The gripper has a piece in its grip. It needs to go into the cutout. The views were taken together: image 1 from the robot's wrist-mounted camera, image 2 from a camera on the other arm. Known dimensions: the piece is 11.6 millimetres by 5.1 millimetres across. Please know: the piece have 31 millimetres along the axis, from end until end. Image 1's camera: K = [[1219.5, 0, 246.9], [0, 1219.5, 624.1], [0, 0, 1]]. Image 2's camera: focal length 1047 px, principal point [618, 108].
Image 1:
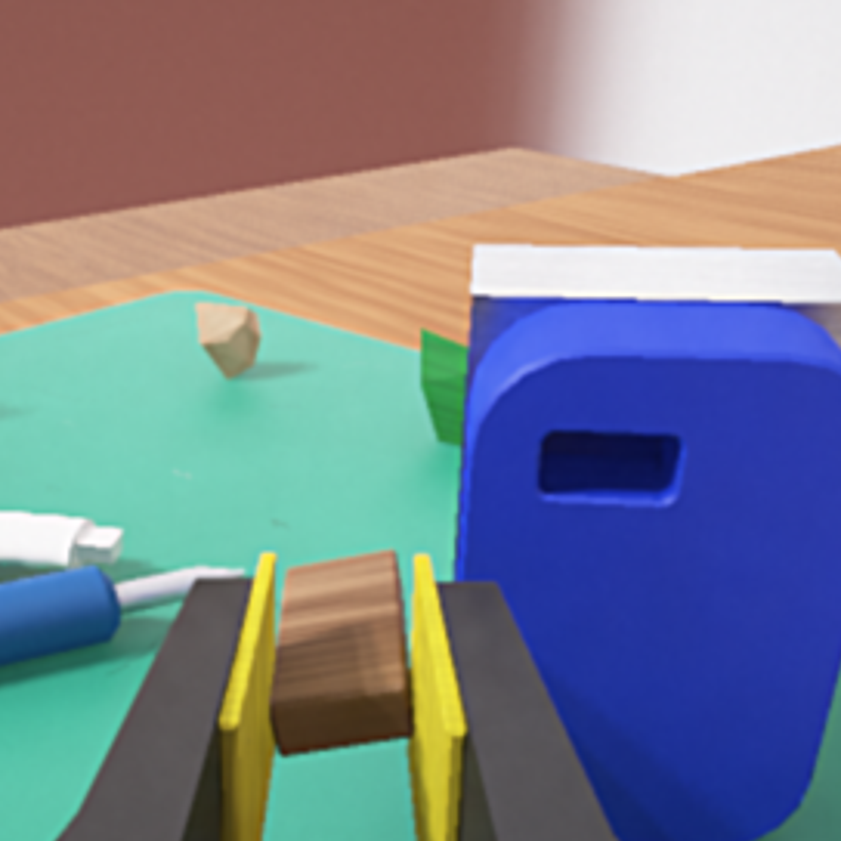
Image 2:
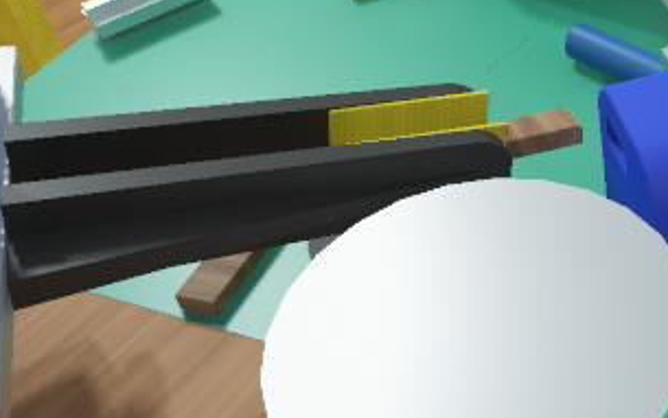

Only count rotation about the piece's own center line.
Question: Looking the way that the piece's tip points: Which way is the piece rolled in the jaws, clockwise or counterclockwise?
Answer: counterclockwise
